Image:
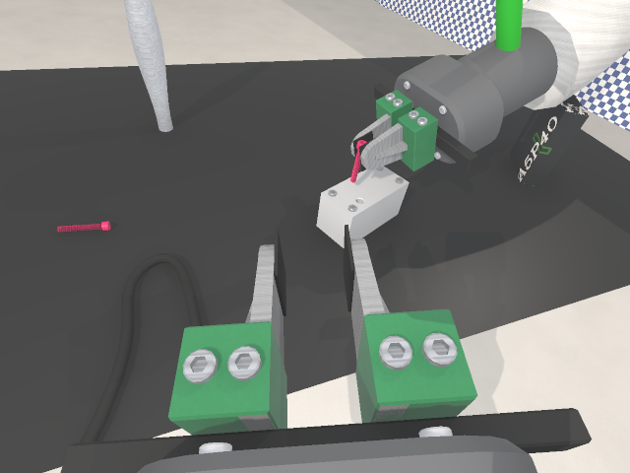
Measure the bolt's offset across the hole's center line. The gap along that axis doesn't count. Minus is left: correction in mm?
7.7 mm
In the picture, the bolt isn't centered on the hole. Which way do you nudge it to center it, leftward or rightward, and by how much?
Rightward, 7.7 mm
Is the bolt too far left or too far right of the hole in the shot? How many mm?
Left, 7.7 mm
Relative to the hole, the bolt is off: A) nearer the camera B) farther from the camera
B
